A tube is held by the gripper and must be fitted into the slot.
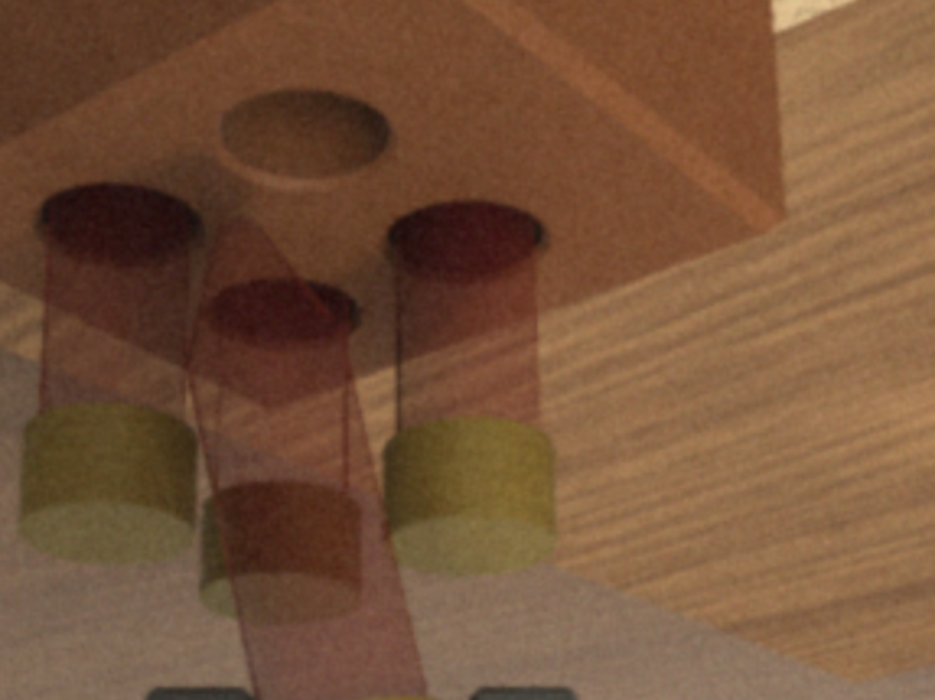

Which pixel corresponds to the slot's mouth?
(304, 142)

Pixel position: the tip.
(236, 226)

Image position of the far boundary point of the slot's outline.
(302, 186)

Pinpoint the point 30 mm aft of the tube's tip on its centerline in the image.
(329, 644)

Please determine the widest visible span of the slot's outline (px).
169 px

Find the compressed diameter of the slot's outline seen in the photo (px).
91 px

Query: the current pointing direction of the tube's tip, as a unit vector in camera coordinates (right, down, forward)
[-0.21, -0.93, 0.30]

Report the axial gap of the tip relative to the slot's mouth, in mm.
7.8 mm

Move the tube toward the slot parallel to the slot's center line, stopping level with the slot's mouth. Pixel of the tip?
(238, 123)

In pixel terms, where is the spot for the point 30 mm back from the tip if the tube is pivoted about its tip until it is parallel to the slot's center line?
(227, 658)

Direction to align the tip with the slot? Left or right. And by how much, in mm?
Right, 4.5 mm

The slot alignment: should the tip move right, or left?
Right

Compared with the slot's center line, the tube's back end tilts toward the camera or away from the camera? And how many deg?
Toward, 2 degrees

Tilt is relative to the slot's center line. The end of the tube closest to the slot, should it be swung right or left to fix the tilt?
It should be swung right.

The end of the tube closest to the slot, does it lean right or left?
It leans left.

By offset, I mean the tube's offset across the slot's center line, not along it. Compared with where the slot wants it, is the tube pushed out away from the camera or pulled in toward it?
Pulled in
